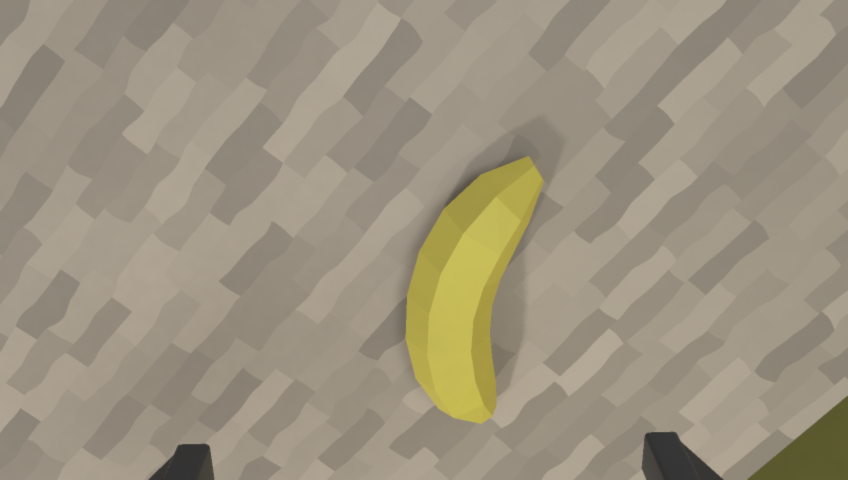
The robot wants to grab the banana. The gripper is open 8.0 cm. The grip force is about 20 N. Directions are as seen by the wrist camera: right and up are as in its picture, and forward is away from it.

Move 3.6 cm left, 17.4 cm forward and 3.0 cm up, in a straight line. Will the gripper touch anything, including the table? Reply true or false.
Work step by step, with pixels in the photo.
Path of the gripper's tip: [427, 456] to [334, 265]
Height above the table: 18.5 cm to 1.1 cm
After 16.1 cm, a finger hits the banana at [449, 282].
Answer: true

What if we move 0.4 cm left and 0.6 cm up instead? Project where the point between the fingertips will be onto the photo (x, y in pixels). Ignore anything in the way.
[404, 425]

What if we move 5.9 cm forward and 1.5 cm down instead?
[426, 454]

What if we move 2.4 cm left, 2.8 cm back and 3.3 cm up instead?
[269, 291]

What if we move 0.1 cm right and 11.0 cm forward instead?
[429, 366]

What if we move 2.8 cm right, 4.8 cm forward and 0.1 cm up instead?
[541, 400]
